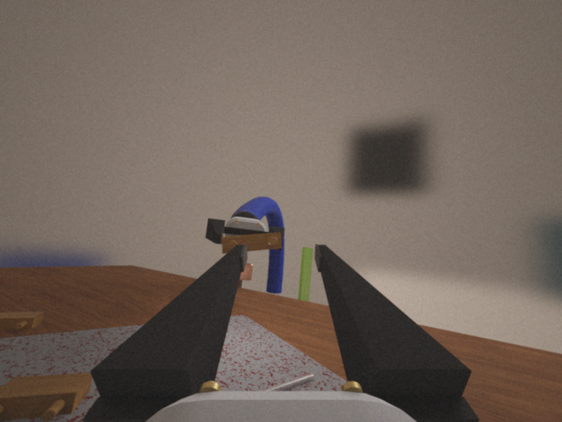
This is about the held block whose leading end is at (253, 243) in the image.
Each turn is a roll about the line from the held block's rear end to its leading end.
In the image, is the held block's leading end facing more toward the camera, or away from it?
Toward
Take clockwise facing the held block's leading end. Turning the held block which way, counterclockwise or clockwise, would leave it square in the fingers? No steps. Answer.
Clockwise
